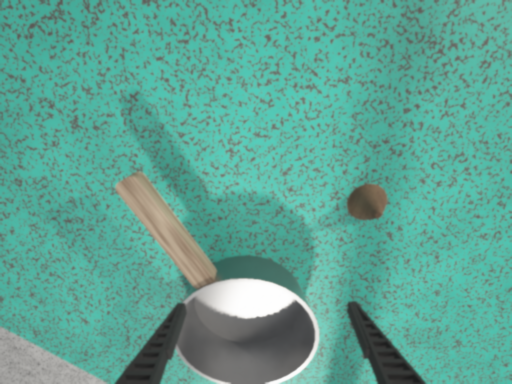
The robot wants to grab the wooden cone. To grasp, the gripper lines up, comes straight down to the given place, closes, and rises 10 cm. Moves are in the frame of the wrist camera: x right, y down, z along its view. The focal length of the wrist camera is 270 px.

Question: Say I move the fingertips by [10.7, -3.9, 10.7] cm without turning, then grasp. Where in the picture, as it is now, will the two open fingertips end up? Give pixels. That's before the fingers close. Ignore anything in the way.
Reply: [325, 219] and [421, 218]

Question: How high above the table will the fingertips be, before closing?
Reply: 1.8 cm

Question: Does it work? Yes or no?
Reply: No

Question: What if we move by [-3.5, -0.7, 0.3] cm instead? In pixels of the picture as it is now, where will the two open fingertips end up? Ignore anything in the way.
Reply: [127, 293] and [284, 292]

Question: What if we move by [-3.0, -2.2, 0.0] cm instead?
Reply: [133, 269] and [293, 267]

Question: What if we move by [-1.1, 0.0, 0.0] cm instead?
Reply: [167, 307] and [327, 306]

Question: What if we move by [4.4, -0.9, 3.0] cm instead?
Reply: [263, 275] and [398, 274]
